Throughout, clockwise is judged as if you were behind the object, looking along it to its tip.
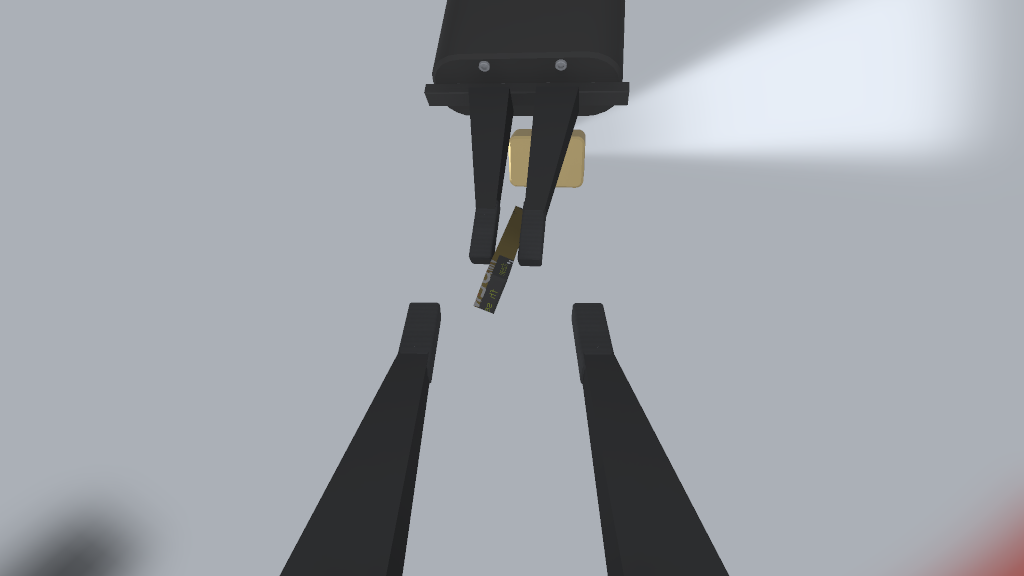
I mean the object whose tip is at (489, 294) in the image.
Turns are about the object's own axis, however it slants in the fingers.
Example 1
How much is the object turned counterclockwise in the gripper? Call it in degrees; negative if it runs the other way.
21
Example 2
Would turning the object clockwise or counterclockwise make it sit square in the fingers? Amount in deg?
clockwise, 21 deg
